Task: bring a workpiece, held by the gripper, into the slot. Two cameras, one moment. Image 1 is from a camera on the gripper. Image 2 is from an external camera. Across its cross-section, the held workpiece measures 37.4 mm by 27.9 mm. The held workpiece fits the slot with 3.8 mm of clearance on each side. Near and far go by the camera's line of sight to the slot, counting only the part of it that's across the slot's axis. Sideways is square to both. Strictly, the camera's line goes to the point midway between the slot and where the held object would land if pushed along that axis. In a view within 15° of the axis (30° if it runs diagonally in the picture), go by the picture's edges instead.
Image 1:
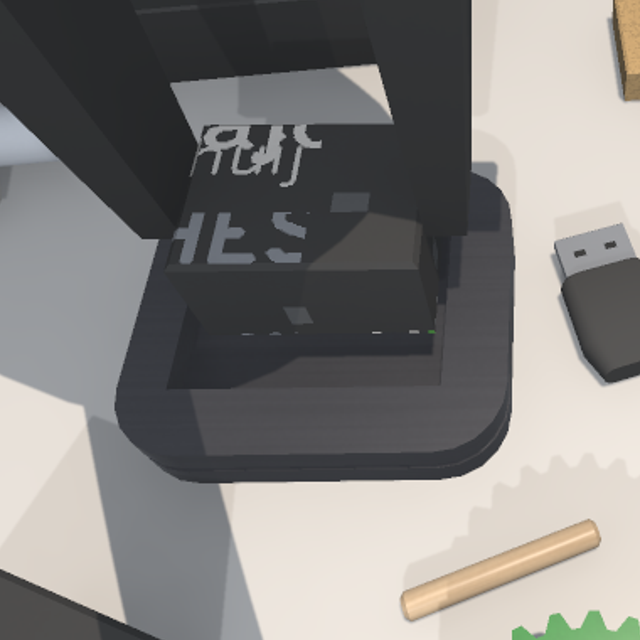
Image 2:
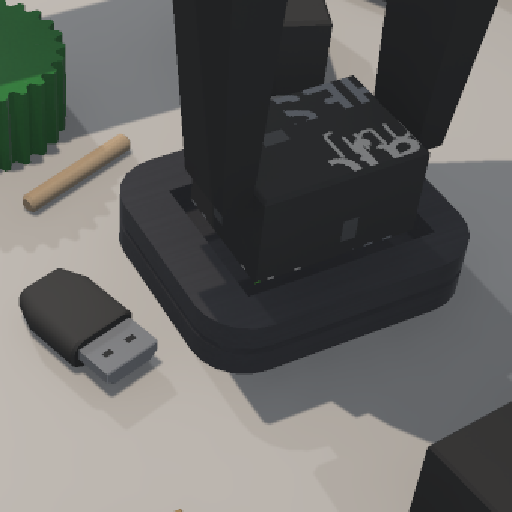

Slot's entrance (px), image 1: [319, 292]
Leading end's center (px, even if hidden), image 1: [334, 264]
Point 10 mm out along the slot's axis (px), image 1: [305, 263]
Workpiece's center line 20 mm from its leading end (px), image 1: [308, 199]
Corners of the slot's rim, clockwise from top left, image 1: [211, 210], [453, 207], [440, 385], [165, 389]
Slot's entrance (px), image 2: [299, 211]
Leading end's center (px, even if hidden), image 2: [299, 217]
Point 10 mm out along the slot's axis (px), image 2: [304, 176]
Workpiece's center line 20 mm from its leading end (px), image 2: [310, 144]
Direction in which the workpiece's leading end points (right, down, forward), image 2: [0.03, 0.70, 0.71]
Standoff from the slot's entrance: 3 mm
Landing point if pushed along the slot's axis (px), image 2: [298, 226]
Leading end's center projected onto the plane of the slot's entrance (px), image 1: [338, 272]
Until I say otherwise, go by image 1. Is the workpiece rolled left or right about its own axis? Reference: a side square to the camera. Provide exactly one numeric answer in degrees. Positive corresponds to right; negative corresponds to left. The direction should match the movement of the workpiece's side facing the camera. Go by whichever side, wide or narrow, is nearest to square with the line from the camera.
-26
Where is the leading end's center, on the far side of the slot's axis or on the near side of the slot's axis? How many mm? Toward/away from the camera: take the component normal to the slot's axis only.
Far side, 2 mm
